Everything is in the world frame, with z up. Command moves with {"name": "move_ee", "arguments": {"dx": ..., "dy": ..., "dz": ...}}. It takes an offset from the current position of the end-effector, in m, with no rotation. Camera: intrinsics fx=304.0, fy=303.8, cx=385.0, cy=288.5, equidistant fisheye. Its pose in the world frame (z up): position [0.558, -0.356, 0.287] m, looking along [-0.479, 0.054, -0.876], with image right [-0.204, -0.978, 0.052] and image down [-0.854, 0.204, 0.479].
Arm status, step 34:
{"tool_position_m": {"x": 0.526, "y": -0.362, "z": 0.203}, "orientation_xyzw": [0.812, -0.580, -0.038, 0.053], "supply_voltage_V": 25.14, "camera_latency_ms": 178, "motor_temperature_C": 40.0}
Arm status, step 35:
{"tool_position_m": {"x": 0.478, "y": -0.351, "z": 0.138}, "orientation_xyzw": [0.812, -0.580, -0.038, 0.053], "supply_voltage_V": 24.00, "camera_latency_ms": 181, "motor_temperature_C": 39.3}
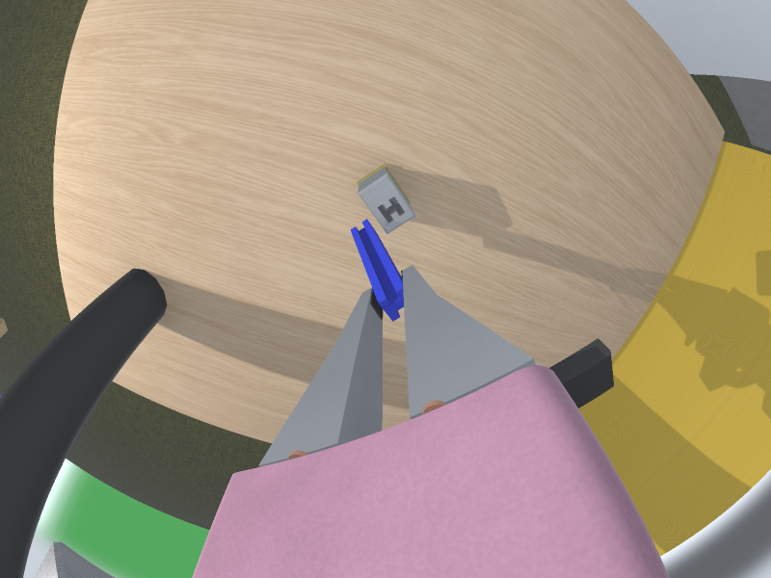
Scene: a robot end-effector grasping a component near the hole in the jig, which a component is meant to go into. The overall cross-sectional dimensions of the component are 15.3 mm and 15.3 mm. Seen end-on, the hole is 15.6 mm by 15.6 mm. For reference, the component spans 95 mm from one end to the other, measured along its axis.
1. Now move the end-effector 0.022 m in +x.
{"name": "move_ee", "arguments": {"dx": 0.022, "dy": 0.000, "dz": 0.000}}
